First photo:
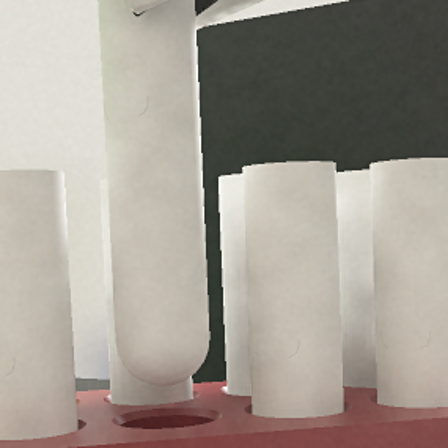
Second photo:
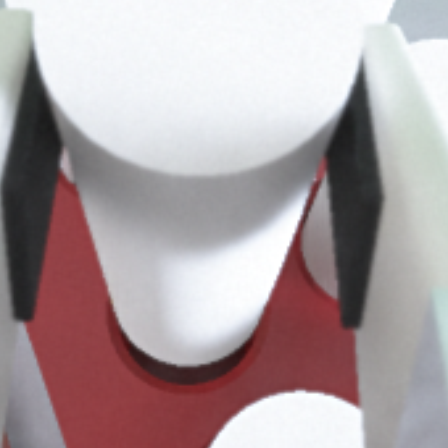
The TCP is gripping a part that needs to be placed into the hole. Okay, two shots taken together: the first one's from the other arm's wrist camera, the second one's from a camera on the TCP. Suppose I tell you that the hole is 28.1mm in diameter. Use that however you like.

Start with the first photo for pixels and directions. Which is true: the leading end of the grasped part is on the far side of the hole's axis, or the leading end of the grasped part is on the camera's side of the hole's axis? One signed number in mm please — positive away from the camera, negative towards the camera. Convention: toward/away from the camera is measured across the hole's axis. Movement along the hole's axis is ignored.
0
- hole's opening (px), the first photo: (166, 417)
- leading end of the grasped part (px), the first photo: (164, 384)
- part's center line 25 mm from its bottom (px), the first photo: (160, 298)
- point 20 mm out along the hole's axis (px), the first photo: (163, 348)
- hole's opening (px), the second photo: (189, 310)
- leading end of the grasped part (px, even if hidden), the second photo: (189, 301)
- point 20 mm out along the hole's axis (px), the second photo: (189, 291)
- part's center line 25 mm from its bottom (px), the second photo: (190, 274)
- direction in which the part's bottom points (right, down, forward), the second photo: [-0.07, 0.36, 0.93]
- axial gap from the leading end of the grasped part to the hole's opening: 10 mm
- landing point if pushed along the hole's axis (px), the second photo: (188, 310)
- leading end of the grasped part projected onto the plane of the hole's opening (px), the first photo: (166, 417)
